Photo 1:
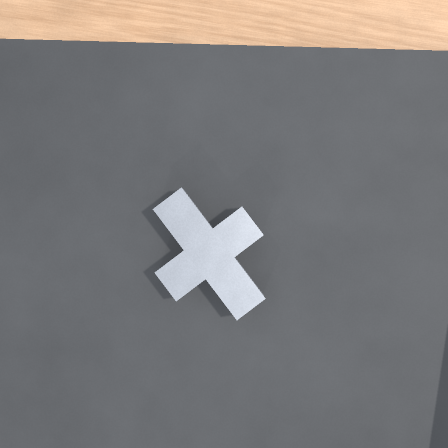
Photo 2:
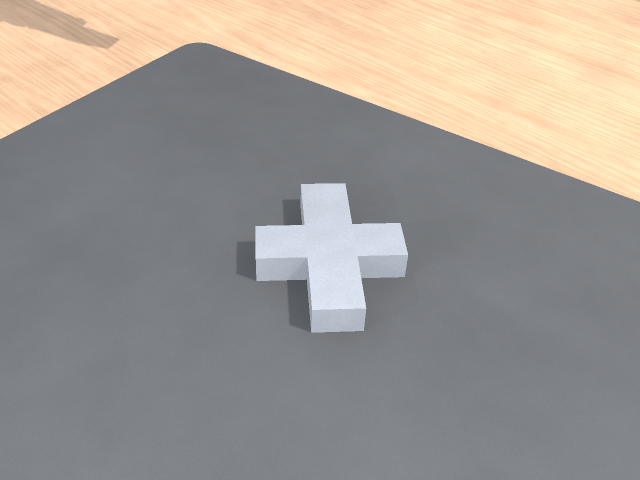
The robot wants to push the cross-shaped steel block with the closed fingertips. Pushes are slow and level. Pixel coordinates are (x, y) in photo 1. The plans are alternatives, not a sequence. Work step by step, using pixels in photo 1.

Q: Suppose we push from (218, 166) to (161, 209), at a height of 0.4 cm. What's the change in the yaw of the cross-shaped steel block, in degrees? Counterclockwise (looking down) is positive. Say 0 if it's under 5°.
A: Center of mass: (209, 252)
Looking along the push, its line passes 3.4 cm right of the center of mass.
Pushing on the right turns it counterclockwise.
Answer: 31

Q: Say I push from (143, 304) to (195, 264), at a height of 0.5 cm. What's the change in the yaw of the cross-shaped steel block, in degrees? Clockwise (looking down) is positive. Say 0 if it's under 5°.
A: Center of mass: (209, 252)
The line of the push goes through the center of mass.
That leaves almost no lever to turn it.
Answer: 0

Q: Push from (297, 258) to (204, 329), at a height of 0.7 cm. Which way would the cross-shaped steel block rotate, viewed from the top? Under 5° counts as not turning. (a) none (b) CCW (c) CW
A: Center of mass: (209, 252)
Looking along the push, its line passes 3.0 cm left of the center of mass.
Pushing on the left turns it clockwise.
Answer: c

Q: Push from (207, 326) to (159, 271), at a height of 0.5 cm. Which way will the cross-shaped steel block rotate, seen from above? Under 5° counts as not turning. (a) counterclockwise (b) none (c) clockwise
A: Center of mass: (209, 252)
Looking along the push, its line passes 2.7 cm left of the center of mass.
Pushing on the left turns it clockwise.
Answer: c

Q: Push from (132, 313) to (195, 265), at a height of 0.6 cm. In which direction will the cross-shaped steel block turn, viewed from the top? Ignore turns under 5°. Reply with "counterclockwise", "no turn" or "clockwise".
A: Center of mass: (209, 252)
Looking along the push, its line passes 0.1 cm right of the center of mass.
That leaves almost no lever to turn it.
Answer: no turn
